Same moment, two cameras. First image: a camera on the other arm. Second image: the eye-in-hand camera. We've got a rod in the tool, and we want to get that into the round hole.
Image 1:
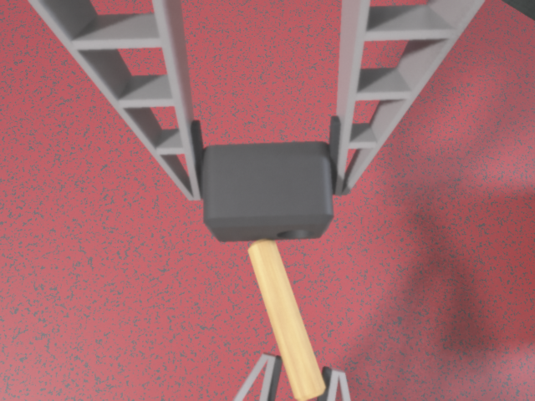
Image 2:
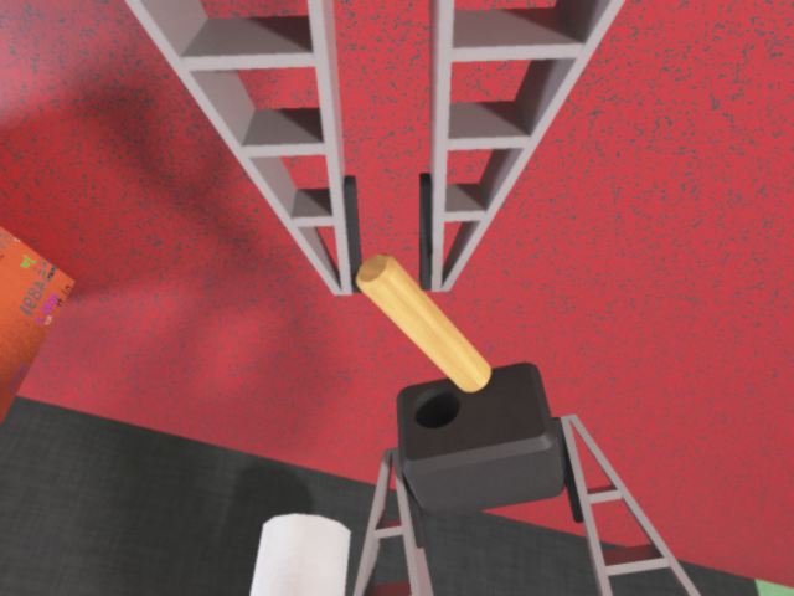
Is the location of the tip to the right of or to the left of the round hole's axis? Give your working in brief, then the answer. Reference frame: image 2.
Tip at (475, 377), round hole at (435, 407)
Gap along the axis ≈ 1.1 mm
Pushed straight in, it lands at (476, 380)
Its miss has a component of 47.4 px to the right
Scale that way ≈ 4.48 px/mm
Offset = 47.4 / 4.48 = 10.6 mm
=> Right

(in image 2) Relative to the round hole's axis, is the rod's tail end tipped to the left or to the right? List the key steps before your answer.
Tip at (475, 377)
30 mm back along its center line: (408, 305)
If it were straight, that would be at (447, 281)
The difference has a component of 44.9 px to the left
At about 5.17 px/mm, that's 44.9 / 5.17 = 8.7 mm
Its tail end leans asin(8.7 / 30) = 17° that way, so its tip points to the right
=> Left

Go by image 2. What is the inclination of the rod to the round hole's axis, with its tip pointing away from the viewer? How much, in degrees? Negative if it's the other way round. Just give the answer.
3

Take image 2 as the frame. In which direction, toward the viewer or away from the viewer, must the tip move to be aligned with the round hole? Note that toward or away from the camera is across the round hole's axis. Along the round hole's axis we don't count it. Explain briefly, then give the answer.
Image 2: tip at (475, 377), round hole at (435, 407)
Image 1: tip at (260, 242), round hole at (295, 234)
Let g be the gap along the axis, d the offset away from image 2's camera, and s the offset to the right in image 2
s ≈ 10.6 mm
In image 2 it looks 3.0 mm out along the axis: 0.62 g + 0.78 d - 0.05 s = 3.0
In image 1 it looks 2.0 mm out along the axis: 0.98 g + 0.2 d + 0.02 s = 2.0
Solving: g = 1.1 mm, d = 3.7 mm
=> Toward
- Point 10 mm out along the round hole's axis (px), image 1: (297, 270)
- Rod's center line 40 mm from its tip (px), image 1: (307, 386)
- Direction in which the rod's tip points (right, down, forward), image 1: [-0.31, -0.88, 0.36]
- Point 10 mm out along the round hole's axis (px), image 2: (425, 379)
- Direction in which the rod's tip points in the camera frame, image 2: [0.52, 0.54, 0.66]
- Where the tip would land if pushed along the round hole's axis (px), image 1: (260, 239)

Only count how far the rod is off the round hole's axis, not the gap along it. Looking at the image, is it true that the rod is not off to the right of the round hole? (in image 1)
Yes

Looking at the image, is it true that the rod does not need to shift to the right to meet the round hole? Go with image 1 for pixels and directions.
No
